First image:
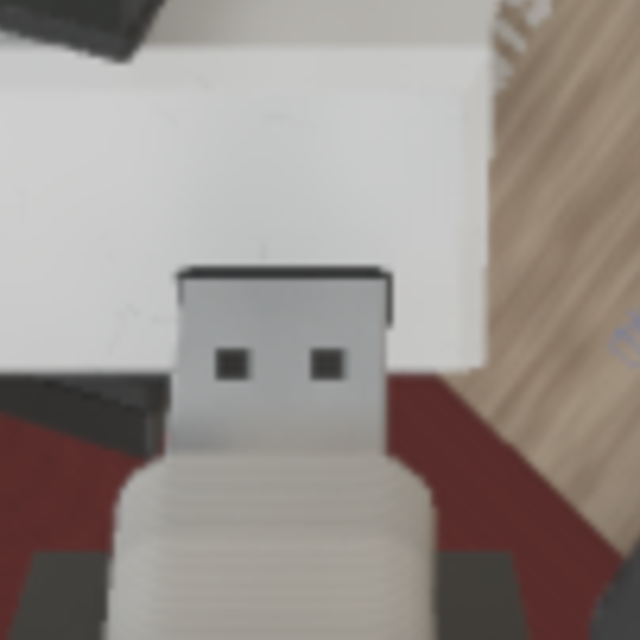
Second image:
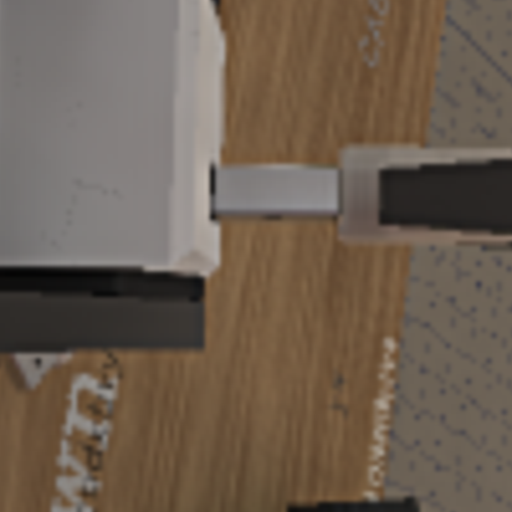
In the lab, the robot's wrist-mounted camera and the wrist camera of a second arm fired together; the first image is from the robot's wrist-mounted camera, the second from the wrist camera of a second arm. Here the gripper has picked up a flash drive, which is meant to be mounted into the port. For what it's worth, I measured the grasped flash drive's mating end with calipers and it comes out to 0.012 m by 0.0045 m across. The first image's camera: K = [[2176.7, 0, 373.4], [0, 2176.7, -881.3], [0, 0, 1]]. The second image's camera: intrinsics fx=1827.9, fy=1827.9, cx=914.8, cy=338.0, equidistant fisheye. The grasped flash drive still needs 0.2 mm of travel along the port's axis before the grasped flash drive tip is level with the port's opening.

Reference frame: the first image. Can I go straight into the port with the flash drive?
Yes. It's lined up and straight, so push it straight in.
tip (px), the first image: (284, 301)
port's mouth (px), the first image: (284, 299)
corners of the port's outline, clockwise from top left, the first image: (175, 267), (392, 267), (392, 330), (178, 330)
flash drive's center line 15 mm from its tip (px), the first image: (273, 557)
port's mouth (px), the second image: (213, 194)
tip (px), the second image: (215, 194)
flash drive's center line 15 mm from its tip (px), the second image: (370, 195)
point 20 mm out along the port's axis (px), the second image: (420, 196)
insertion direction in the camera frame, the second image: [-0.95, 0.00, -0.31]
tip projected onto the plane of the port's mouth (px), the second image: (213, 194)
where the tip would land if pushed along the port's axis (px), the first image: (284, 299)
